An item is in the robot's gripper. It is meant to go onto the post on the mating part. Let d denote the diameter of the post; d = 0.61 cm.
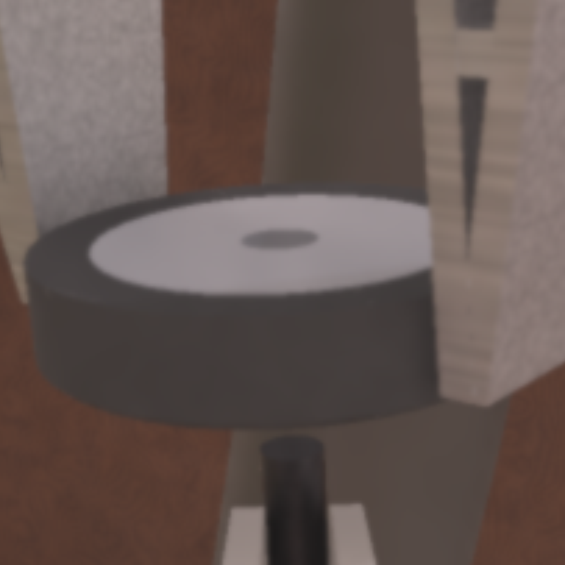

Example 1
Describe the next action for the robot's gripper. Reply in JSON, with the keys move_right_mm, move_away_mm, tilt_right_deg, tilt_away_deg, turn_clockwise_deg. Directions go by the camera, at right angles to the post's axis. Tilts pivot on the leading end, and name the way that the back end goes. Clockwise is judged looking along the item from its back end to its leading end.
{"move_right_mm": 0.0, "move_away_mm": 0.0, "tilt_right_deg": 0, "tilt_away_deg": 0, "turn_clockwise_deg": 0}

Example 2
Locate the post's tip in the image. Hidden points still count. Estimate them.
(291, 447)

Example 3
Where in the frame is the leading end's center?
(285, 341)

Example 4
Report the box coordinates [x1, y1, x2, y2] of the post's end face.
[259, 435, 324, 460]

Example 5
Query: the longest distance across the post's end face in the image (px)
65 px

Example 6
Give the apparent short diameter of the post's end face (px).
25 px

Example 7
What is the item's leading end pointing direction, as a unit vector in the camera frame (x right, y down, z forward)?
[0.03, 0.93, 0.38]

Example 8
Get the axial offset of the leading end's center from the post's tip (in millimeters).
10.6 mm

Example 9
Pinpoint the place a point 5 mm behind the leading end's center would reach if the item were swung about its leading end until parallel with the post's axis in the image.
(282, 288)

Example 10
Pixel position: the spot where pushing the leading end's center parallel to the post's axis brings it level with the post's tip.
(291, 447)
